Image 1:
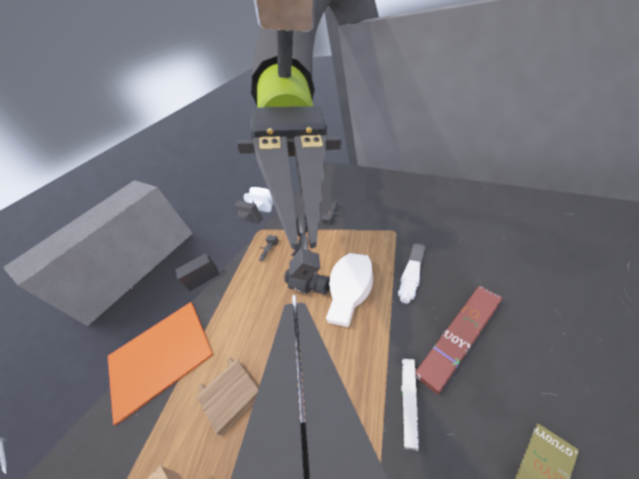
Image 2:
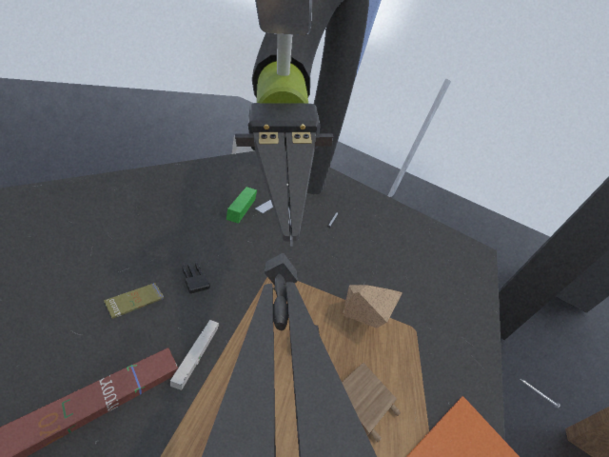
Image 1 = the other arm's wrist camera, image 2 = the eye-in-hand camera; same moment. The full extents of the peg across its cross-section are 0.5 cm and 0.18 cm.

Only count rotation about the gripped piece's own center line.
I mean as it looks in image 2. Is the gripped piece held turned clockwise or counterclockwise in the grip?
counterclockwise
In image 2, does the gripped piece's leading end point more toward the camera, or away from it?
away
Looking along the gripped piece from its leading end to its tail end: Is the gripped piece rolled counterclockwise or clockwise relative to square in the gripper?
clockwise
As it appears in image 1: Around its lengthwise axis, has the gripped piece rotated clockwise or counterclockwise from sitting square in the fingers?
clockwise
